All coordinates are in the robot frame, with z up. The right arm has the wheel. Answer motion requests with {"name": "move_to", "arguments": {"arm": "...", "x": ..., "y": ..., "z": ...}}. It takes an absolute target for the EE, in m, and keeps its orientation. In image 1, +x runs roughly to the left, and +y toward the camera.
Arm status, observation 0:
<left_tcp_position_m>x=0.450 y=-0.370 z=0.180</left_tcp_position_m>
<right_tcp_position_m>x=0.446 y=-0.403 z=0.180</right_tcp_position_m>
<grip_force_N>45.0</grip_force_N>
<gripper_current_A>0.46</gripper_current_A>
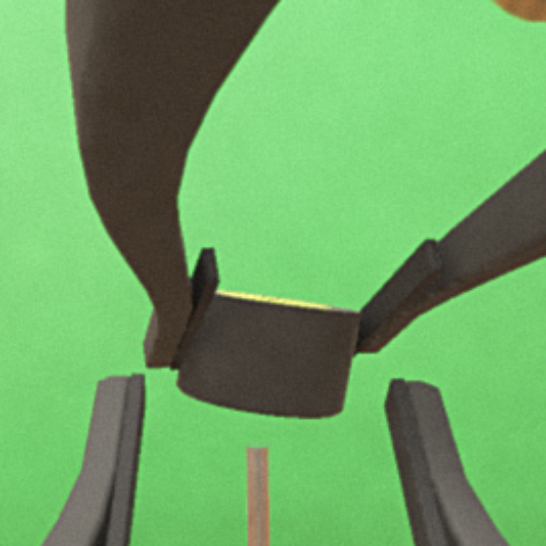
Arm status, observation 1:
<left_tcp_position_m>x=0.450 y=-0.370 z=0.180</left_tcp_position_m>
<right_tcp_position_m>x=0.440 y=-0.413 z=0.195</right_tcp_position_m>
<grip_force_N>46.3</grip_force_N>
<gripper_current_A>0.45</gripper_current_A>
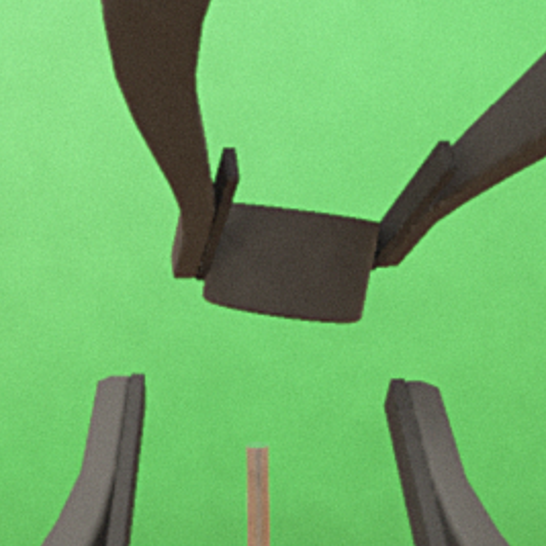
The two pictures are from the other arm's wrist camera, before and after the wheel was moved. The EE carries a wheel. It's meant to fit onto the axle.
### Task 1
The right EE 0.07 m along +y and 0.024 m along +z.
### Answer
{"name": "move_to", "arguments": {"arm": "right", "x": 0.440, "y": -0.343, "z": 0.219}}
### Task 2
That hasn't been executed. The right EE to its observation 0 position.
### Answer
{"name": "move_to", "arguments": {"arm": "right", "x": 0.446, "y": -0.403, "z": 0.180}}
